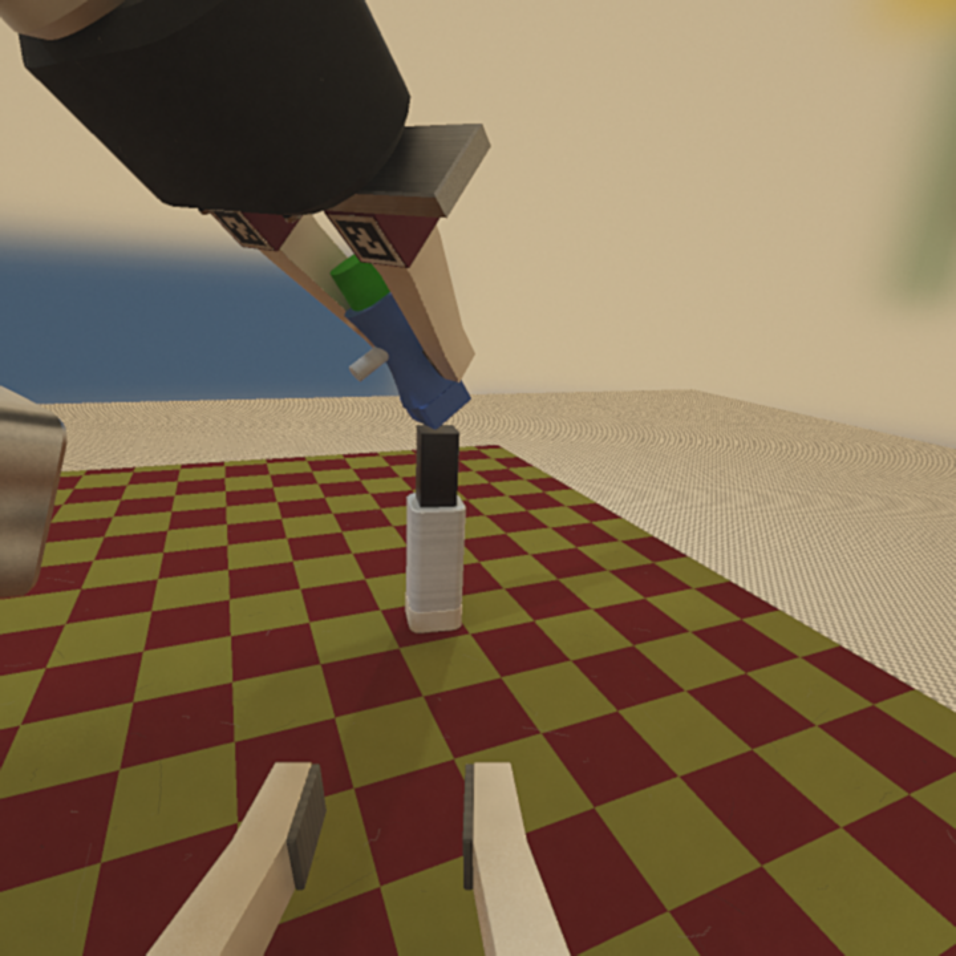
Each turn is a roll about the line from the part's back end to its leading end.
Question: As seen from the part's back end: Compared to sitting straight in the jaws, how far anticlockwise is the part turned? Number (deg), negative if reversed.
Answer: -15
